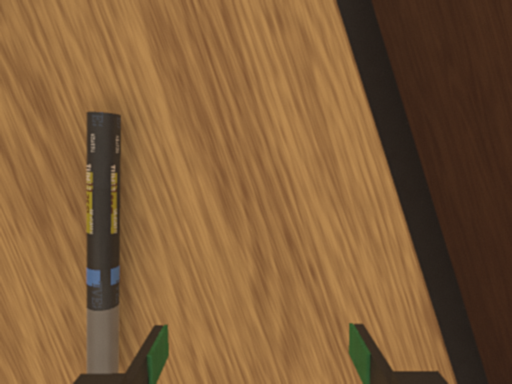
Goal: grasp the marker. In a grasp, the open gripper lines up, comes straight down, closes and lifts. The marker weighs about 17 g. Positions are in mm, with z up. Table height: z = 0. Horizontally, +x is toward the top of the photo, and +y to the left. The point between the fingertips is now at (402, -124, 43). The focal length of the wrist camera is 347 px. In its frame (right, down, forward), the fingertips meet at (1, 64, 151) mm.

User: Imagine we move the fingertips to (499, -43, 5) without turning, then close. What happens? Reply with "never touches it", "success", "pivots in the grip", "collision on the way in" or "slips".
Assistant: success
